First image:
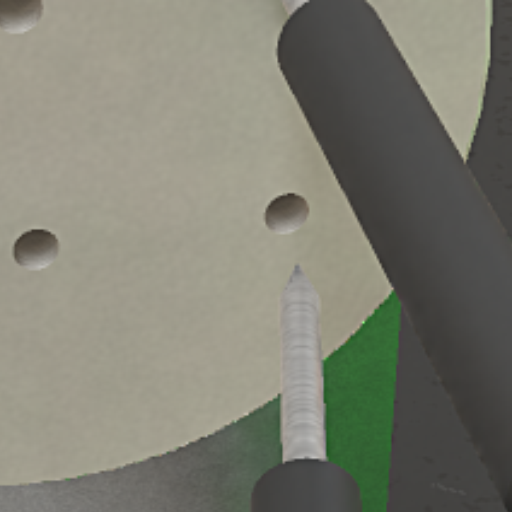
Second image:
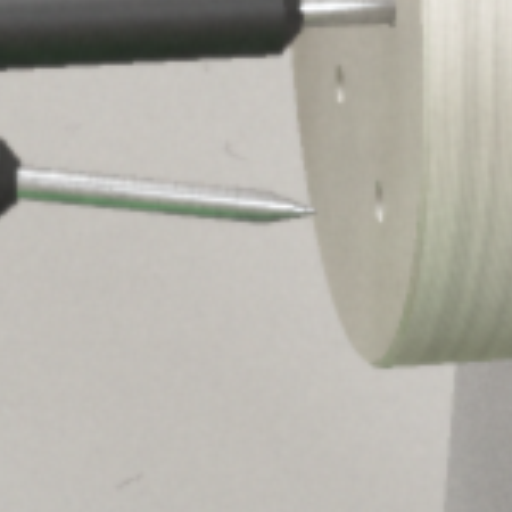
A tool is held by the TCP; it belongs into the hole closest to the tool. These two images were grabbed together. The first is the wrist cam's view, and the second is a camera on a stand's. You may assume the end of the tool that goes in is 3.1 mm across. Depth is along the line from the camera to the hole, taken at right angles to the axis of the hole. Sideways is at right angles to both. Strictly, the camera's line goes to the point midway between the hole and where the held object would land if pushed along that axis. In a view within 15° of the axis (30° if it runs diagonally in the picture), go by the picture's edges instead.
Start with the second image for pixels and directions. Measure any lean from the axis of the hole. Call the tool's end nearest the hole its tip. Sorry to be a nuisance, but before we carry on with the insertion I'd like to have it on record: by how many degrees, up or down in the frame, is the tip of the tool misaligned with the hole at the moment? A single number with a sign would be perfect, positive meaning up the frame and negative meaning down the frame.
-9°
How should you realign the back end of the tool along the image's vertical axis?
Tilt it down
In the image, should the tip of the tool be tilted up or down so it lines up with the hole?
up
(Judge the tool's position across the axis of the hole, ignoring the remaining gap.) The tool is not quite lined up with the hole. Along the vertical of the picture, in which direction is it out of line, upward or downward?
Downward
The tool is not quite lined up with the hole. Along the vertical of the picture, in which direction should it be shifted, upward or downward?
Upward
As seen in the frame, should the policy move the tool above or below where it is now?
Above
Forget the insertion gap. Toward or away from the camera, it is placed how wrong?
Too far away from the camera
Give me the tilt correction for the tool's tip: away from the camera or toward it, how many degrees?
Away from the camera, 11°
